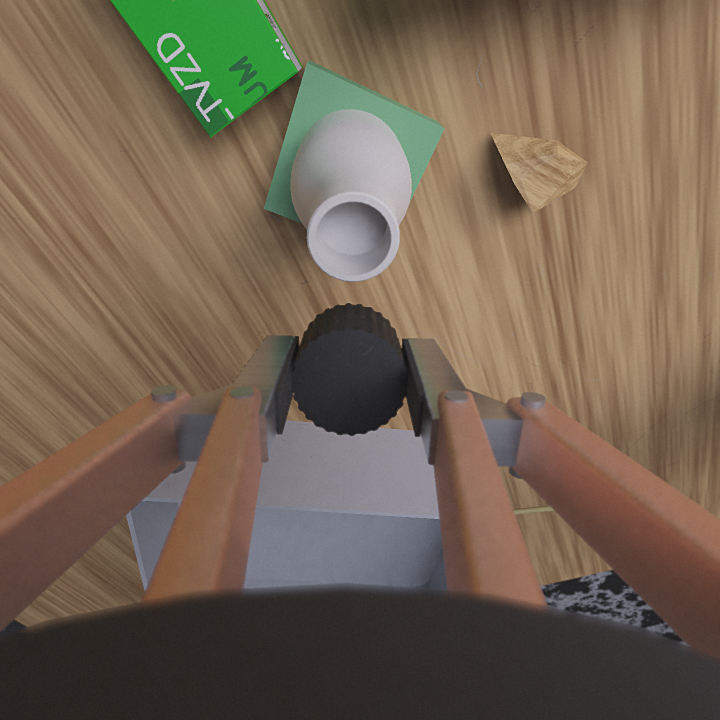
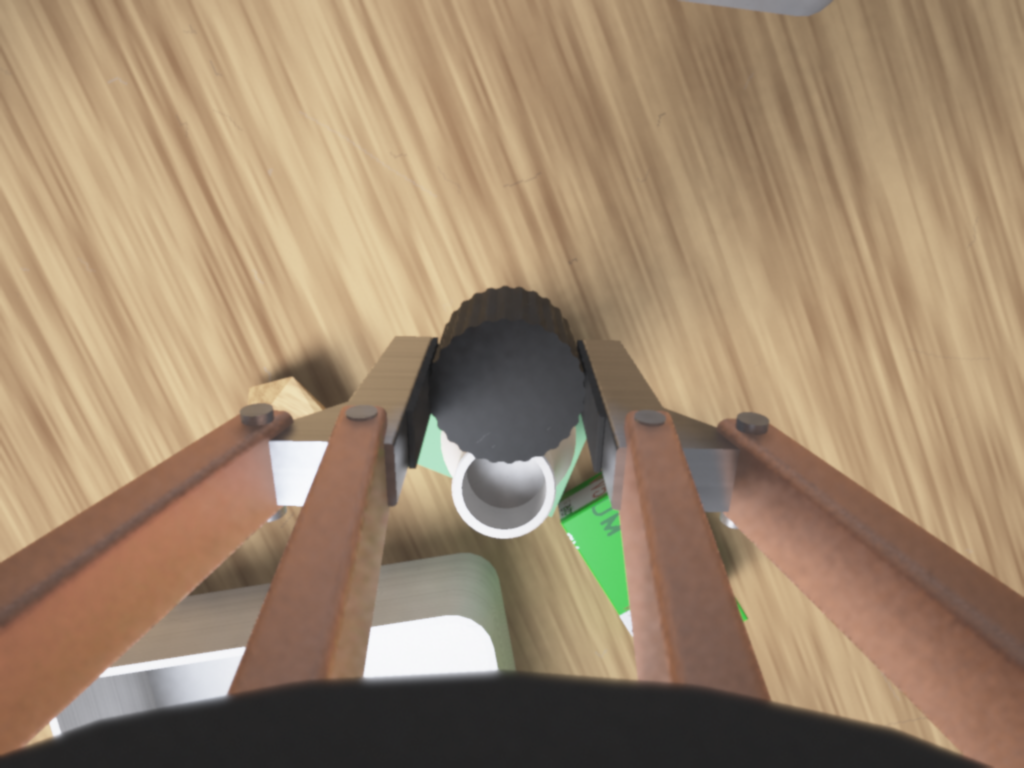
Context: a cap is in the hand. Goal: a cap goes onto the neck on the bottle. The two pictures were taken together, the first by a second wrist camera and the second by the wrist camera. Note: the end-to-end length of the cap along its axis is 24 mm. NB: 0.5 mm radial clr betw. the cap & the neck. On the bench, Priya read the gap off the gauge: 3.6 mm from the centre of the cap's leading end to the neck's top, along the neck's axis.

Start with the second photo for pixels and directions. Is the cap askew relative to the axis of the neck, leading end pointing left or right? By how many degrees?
1° left

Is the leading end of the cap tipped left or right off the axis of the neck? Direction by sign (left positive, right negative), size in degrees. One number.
1

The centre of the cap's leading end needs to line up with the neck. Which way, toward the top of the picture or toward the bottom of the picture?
down

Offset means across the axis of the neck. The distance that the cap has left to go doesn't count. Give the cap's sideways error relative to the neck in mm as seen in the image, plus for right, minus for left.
+1.0 mm

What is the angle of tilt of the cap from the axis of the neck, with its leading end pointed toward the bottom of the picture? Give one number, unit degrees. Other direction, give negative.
-14
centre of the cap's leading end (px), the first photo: (350, 351)
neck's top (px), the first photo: (353, 240)
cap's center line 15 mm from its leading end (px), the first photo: (350, 371)
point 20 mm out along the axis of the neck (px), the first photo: (354, 272)
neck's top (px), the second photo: (504, 489)
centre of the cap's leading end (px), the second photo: (507, 351)
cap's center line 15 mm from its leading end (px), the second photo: (507, 376)
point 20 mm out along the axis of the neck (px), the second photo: (501, 521)
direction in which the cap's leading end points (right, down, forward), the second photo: [-0.01, -0.38, 0.93]
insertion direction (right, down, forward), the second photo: [0.01, -0.15, 0.99]
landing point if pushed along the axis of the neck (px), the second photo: (508, 349)
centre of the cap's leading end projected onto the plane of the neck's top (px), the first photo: (350, 344)

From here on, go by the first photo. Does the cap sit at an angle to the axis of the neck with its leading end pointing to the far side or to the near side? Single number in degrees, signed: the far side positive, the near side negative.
14

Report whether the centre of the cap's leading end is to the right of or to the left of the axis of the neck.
left
